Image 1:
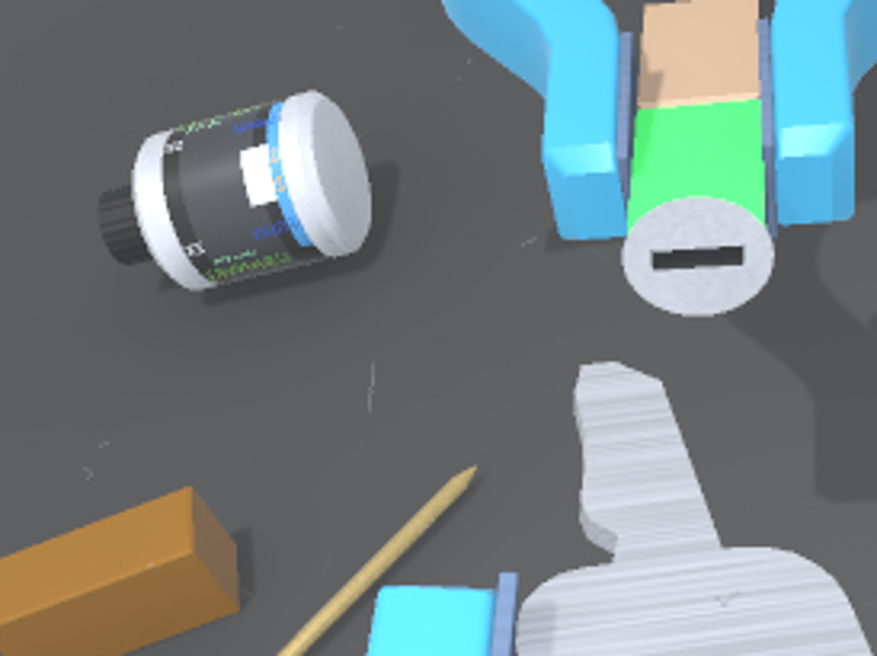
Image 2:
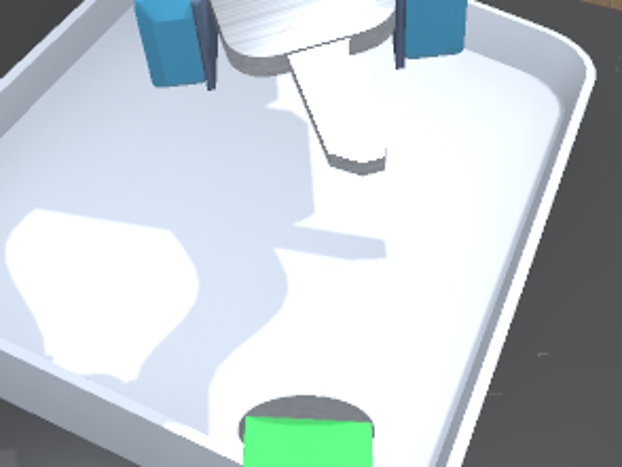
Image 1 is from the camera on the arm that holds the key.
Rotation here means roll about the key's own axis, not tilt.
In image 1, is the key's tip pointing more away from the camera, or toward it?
away
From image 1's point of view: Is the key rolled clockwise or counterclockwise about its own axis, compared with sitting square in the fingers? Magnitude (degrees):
0°
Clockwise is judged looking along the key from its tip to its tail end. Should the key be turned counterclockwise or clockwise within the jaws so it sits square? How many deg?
0°
